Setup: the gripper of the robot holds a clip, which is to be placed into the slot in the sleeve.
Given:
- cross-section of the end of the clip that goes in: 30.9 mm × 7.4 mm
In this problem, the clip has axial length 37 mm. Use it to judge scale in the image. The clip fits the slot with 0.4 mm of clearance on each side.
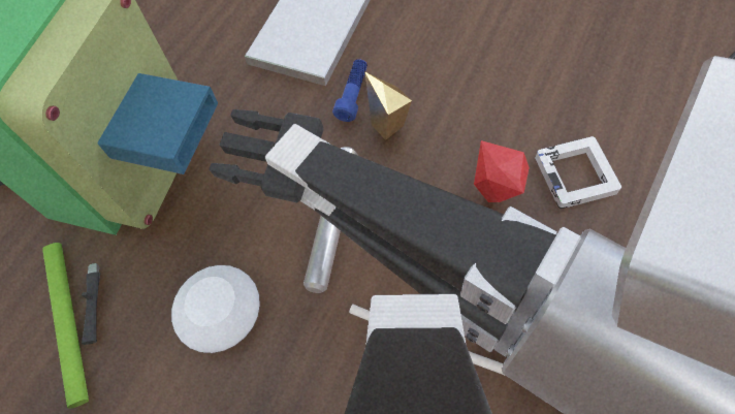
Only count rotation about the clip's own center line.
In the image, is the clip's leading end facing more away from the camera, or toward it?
Away

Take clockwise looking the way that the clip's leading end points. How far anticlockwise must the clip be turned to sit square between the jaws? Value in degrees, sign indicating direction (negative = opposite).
-6

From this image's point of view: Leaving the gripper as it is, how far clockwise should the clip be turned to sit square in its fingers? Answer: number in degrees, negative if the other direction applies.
6

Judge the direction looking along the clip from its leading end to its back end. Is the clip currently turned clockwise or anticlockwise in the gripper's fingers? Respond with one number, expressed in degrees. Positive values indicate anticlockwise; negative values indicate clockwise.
-6

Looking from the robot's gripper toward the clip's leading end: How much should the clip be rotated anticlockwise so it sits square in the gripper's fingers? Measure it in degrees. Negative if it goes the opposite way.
-6
